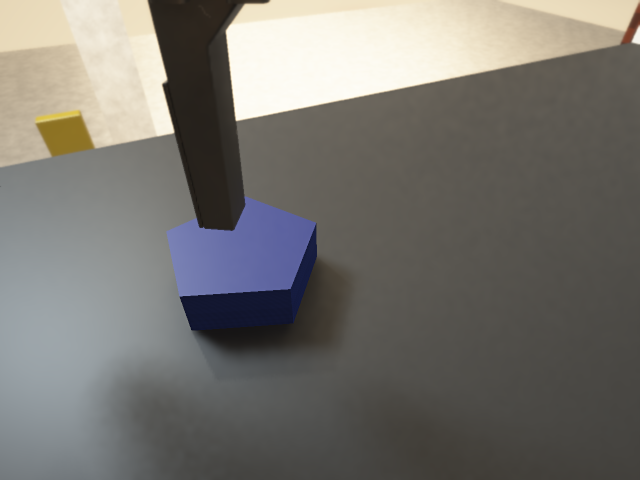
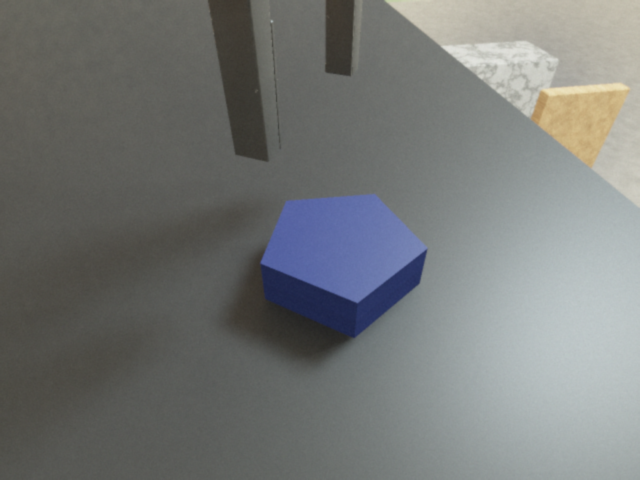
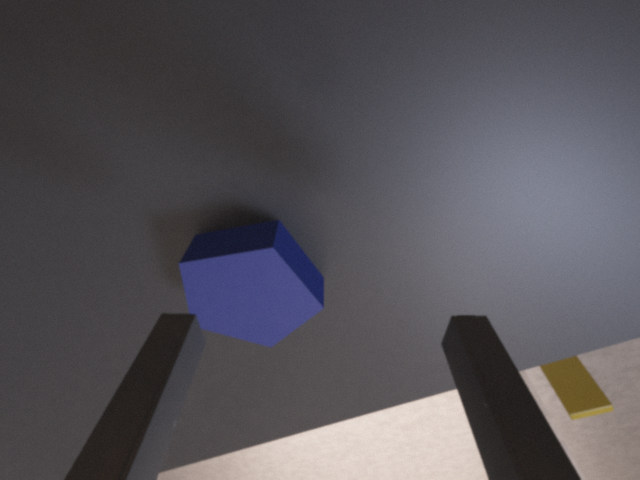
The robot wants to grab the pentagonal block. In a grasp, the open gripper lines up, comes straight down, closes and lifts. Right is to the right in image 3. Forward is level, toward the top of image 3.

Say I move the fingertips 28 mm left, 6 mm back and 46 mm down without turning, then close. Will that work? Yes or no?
Yes

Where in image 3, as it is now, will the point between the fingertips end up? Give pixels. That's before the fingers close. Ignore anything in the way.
(257, 246)

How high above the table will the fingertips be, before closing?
9 mm

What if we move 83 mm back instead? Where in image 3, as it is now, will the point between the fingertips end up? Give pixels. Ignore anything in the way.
(321, 447)

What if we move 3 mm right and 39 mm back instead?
(331, 397)
